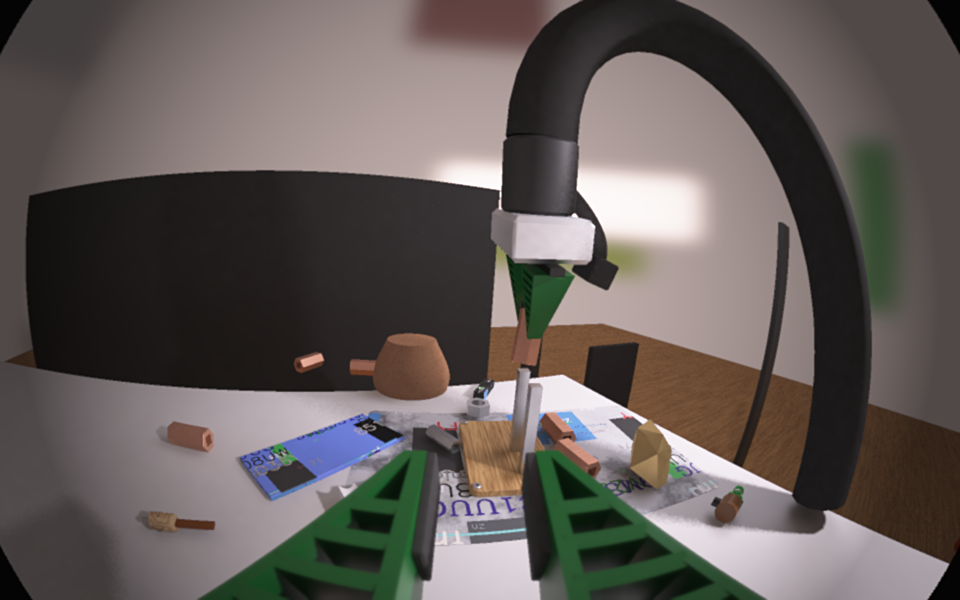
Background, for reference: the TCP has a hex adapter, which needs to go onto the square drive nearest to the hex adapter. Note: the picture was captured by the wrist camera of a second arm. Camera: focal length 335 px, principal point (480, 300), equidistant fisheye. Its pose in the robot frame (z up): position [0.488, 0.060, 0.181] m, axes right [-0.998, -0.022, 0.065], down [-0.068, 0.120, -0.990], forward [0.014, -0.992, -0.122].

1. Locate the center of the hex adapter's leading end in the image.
(522, 363)
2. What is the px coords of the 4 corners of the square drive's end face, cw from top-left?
(517, 368), (527, 368), (530, 371), (519, 371)
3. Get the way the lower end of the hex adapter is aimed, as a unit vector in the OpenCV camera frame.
[-0.20, 0.97, -0.11]
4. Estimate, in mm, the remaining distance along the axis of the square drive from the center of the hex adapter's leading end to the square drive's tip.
6.7 mm
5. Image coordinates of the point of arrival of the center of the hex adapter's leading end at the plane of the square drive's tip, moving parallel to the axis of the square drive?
(522, 370)
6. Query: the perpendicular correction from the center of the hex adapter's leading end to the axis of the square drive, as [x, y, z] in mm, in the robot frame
[-1.6, -1.2, 0.0]
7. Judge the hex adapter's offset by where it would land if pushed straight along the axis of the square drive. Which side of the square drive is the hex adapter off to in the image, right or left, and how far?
Left, 1.4 mm
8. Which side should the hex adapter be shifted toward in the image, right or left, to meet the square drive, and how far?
Right, 1.4 mm
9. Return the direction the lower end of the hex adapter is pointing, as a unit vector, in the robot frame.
[0.13, 0.23, -0.96]
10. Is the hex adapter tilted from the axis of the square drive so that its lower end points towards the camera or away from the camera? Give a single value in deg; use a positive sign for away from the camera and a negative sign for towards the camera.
-14
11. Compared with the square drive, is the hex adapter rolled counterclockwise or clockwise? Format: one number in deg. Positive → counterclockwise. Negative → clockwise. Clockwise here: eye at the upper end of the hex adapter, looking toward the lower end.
-3
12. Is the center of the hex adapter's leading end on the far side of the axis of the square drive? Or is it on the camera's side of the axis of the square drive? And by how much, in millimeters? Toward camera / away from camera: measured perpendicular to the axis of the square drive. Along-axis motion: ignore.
Unclear from this view: probably between 4.0 mm to the camera's side and 8.0 mm to the far side. A closer look or another angle would help.
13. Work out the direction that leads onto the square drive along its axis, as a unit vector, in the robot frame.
[0.00, 0.00, -1.00]
